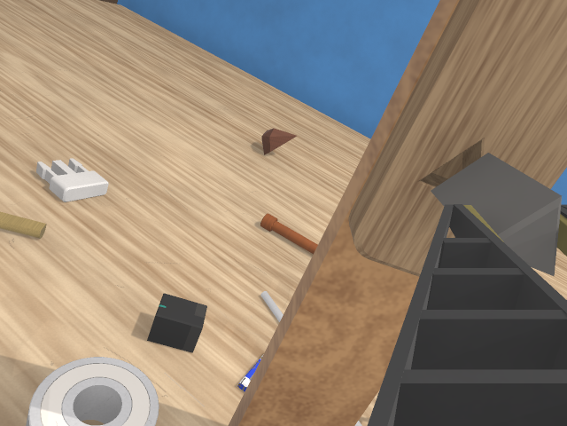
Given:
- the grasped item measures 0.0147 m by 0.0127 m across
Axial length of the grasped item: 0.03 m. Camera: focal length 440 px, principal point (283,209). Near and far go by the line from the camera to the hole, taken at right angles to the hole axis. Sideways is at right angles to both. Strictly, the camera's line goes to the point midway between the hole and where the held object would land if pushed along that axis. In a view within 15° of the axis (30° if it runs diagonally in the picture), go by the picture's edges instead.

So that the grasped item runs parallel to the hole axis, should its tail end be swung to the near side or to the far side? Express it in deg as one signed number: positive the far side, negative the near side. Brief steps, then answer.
If it were straight, the grasped item would be seen about 32° from end-on
It's seen about 27° from end-on
Its tail end leans 32 - 27 = 5° to the near side, so its tip points to the far side
=> 5

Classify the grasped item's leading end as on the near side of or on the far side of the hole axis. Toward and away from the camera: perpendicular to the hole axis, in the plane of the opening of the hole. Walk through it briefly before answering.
Tip at (467,185), hole at (460,175)
Gap along the axis ≈ 1.1 mm
Pushed straight in, it lands at (465,183)
Its miss has a component of 8.7 px to the far side
Scale that way ≈ 3.81 px/mm
Offset = 8.7 / 3.81 = 2.3 mm
=> Far side
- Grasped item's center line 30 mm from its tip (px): (532,241)
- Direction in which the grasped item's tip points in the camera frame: [0.03, -0.36, 0.93]
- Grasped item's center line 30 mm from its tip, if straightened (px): (532,257)
